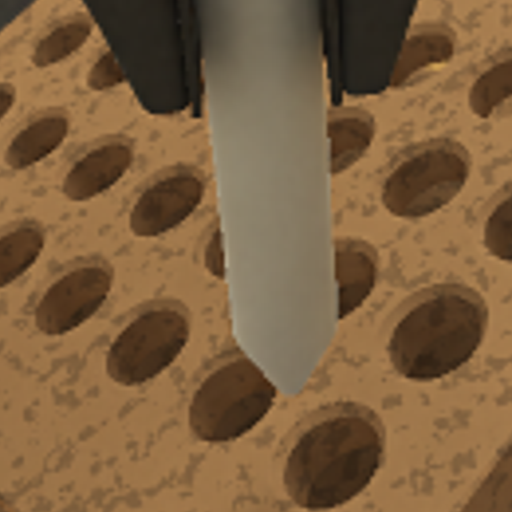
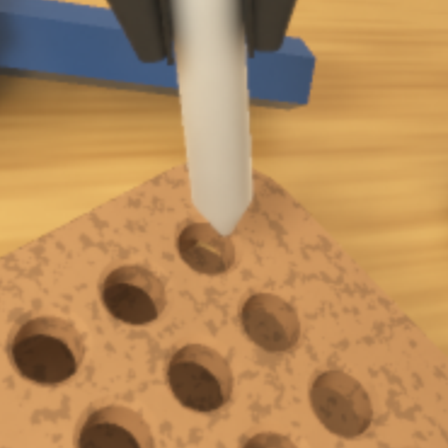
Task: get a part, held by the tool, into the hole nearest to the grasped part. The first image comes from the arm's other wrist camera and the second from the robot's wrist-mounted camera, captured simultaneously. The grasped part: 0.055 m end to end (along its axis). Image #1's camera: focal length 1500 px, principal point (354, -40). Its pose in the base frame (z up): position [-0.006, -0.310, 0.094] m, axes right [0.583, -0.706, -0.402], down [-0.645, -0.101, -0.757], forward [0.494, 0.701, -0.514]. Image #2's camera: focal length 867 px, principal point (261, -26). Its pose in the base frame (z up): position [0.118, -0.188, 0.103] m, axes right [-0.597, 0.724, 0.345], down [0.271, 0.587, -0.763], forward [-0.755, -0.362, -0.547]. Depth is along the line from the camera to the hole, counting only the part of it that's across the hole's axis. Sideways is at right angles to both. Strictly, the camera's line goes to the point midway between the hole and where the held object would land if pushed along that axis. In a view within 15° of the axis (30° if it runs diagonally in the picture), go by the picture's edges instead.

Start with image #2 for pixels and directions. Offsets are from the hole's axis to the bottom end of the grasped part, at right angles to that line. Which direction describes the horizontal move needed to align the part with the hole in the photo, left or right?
Left
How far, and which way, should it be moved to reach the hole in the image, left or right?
1.2 mm left
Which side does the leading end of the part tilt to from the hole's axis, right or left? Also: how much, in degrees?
right, 21°
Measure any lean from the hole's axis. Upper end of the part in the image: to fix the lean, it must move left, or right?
right
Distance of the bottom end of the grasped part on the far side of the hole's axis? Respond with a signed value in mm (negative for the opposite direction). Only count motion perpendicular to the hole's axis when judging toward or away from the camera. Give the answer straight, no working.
-2.2
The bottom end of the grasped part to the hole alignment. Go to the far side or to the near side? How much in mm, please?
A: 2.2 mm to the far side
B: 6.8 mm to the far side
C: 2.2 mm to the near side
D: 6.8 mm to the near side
A
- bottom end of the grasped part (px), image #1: (290, 385)
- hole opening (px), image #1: (327, 455)
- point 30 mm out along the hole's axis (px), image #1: (171, 233)
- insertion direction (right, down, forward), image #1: [0.40, 0.76, 0.51]
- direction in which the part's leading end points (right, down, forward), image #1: [0.03, 0.82, 0.57]
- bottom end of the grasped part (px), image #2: (225, 229)
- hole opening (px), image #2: (208, 244)
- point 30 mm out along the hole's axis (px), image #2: (276, 116)
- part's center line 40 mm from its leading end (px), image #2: (207, 20)
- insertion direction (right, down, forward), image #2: [-0.35, 0.76, 0.55]
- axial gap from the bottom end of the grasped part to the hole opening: 7.3 mm
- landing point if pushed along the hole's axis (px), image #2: (210, 257)
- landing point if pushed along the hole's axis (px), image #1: (324, 434)
